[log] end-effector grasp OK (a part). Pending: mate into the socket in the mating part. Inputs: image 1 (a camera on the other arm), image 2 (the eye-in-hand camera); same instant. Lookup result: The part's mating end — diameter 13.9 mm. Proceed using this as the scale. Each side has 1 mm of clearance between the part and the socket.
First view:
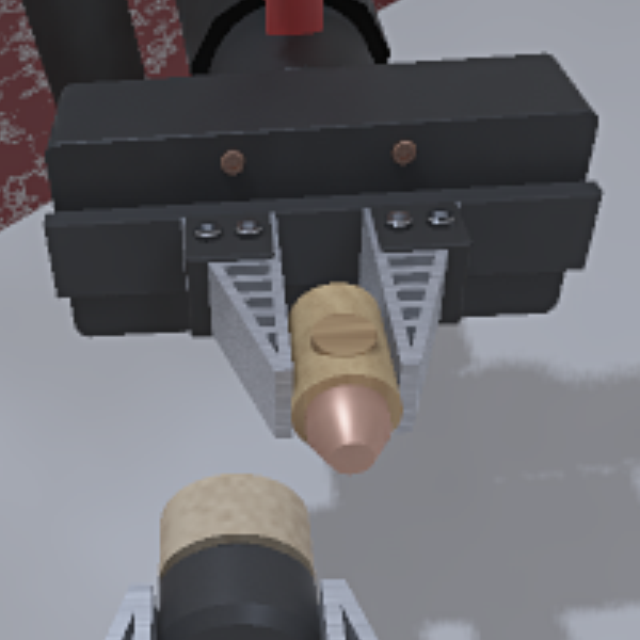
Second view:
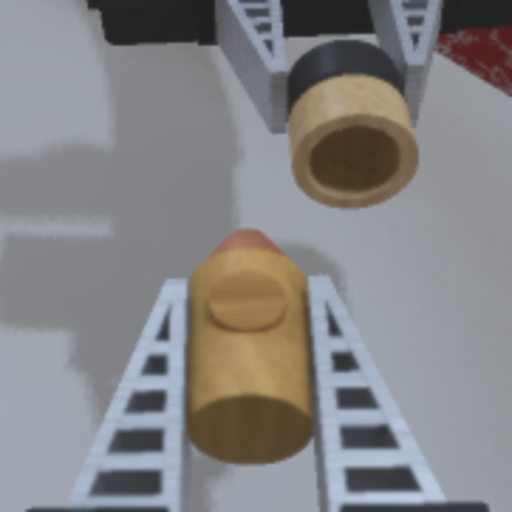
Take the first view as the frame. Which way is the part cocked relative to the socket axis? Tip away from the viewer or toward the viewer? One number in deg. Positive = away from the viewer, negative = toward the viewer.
+1
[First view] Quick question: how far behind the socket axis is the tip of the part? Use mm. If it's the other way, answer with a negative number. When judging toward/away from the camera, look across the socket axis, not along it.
+5
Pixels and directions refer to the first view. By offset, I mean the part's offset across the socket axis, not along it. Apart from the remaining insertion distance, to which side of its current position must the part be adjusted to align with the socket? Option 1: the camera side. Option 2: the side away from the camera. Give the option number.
1
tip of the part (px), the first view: (352, 459)
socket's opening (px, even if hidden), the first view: (234, 524)
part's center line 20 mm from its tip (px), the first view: (341, 374)
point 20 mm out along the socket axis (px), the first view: (231, 429)
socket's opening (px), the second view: (355, 163)
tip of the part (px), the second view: (247, 244)
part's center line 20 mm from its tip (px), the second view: (248, 342)
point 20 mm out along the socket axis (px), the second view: (369, 249)
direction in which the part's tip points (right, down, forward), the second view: [0.03, -0.65, 0.76]
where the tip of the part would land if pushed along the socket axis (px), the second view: (245, 180)
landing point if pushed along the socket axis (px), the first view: (363, 532)
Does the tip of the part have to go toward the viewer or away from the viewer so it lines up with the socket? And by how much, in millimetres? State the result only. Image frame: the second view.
1 mm toward
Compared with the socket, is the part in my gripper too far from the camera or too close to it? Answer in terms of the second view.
It's too far from the camera.
